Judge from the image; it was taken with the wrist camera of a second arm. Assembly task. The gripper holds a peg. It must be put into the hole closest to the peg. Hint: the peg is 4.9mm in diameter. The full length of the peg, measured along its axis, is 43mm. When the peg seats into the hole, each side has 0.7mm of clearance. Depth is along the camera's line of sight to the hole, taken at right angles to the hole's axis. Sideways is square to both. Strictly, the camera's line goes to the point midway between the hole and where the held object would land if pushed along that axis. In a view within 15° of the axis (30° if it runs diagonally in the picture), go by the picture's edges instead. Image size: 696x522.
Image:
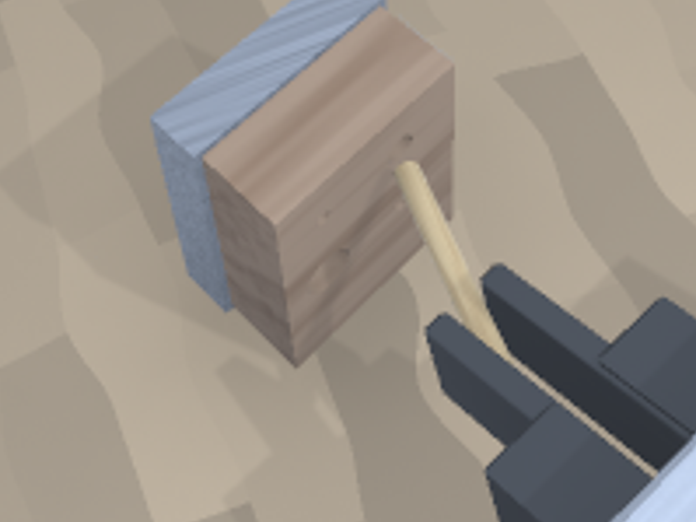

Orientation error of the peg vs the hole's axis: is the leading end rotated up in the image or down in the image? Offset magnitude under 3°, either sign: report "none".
up
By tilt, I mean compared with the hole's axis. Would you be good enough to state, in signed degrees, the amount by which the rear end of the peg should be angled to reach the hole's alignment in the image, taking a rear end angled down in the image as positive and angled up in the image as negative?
-20.0°
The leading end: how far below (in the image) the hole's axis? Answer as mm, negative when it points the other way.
2
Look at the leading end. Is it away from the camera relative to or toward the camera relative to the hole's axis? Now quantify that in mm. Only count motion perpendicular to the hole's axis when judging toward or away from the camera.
1 mm toward
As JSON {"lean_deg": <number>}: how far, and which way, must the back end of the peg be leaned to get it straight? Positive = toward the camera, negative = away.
{"lean_deg": -19.1}
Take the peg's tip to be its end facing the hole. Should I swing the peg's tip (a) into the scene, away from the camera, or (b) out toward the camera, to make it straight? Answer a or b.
b
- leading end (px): [406, 169]
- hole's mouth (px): [400, 148]
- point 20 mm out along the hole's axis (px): [482, 217]
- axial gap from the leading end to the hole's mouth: 4 mm
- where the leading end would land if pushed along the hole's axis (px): [390, 156]
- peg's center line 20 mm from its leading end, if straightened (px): [489, 240]
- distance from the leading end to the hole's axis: 3 mm
